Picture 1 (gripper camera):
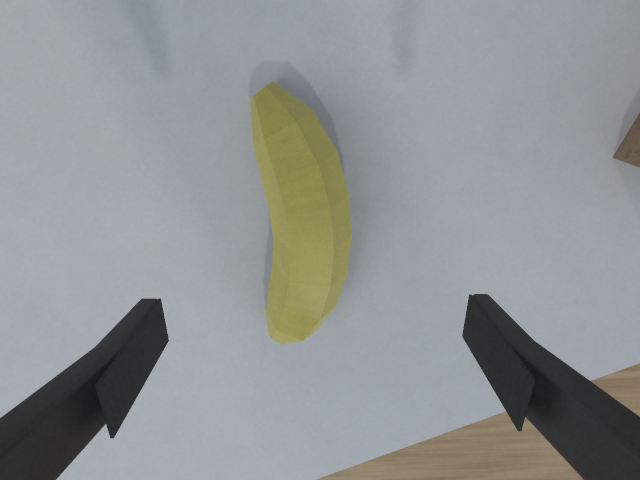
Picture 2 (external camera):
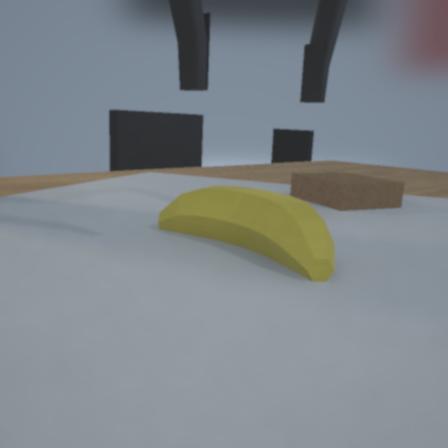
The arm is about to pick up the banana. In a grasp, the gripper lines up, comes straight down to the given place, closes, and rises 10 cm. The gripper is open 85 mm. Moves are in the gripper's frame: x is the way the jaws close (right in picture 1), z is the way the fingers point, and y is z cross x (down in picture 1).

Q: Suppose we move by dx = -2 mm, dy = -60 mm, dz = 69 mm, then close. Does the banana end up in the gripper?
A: No
